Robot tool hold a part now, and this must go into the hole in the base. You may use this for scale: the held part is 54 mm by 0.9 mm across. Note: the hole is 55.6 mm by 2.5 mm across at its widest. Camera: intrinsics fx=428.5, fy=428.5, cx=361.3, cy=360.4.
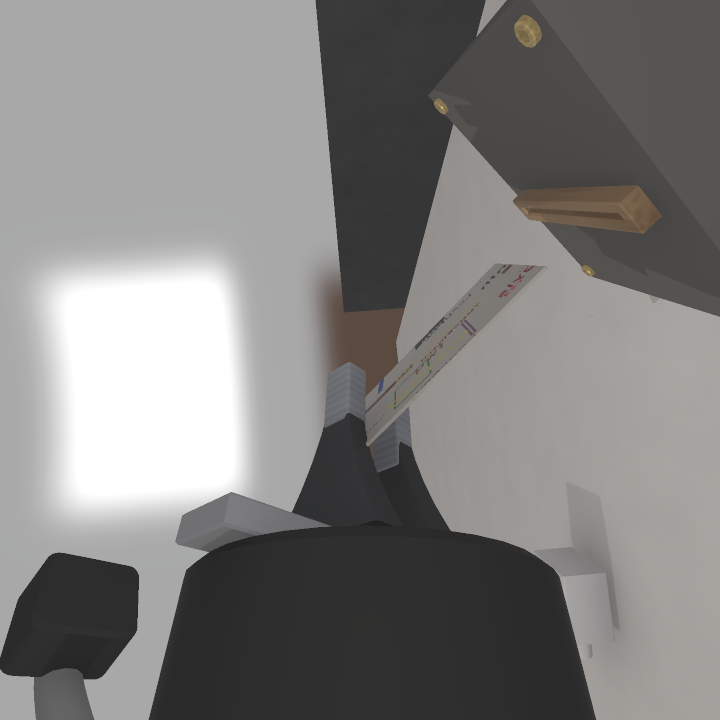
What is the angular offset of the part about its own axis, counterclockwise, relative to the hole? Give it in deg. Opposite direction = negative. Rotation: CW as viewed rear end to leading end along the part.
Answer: 11
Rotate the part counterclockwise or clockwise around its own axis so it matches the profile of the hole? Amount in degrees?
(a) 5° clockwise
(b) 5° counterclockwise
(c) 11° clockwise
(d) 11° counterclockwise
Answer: c
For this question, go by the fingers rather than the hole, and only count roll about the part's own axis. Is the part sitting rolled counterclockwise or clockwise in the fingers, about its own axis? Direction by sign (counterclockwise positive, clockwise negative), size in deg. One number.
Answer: 30
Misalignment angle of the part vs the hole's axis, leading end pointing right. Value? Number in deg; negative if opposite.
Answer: 0
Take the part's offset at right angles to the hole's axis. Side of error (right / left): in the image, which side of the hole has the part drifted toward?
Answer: Right
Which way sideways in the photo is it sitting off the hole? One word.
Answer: right
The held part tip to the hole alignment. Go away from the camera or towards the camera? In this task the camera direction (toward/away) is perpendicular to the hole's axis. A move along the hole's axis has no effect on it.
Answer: away
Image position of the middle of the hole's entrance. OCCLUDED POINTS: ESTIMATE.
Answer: [563, 214]
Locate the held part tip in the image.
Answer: [516, 265]
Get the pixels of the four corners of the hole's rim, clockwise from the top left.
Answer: [522, 208], [618, 215], [624, 222], [526, 213]
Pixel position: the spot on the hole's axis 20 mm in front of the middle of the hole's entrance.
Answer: [512, 265]
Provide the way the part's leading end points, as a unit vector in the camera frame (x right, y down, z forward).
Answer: [0.67, -0.71, -0.23]
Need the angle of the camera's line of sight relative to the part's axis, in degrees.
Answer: 81°
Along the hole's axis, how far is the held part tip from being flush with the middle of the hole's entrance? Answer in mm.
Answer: 20 mm
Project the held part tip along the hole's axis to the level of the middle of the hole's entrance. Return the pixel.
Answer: [571, 209]
